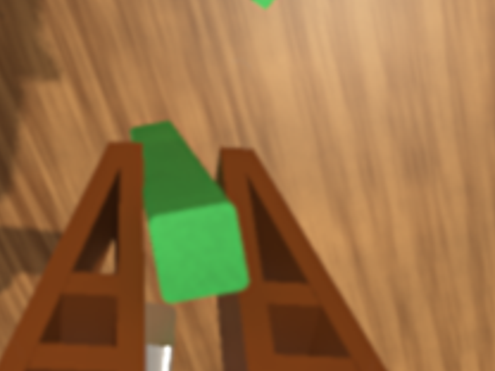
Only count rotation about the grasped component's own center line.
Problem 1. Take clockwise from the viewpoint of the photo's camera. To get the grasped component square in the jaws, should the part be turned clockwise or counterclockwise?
clockwise
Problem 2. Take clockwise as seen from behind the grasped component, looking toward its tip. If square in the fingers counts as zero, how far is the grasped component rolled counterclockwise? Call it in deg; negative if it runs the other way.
14
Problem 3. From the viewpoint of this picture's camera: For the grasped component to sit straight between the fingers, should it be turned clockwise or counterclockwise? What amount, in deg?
clockwise, 14°
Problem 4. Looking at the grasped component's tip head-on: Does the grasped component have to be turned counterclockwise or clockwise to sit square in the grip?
counterclockwise
